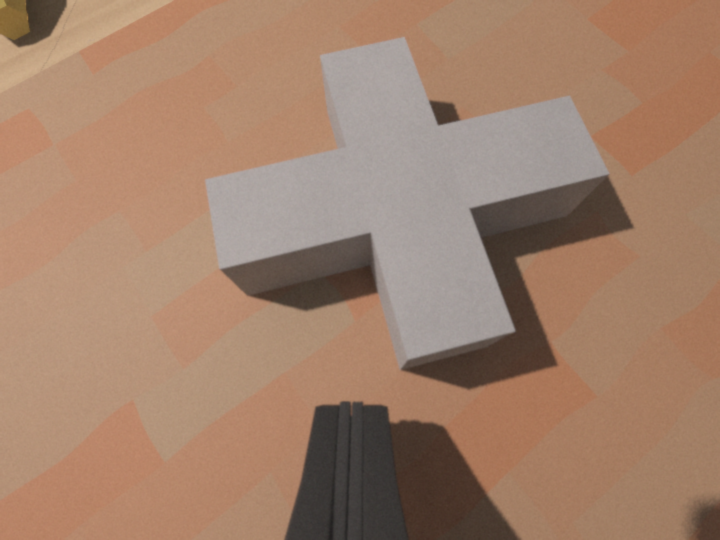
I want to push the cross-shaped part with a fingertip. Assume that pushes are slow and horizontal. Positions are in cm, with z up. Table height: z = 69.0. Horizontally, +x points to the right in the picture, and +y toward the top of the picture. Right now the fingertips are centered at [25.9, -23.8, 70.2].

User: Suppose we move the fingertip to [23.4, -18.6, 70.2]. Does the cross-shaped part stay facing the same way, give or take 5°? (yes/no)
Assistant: no
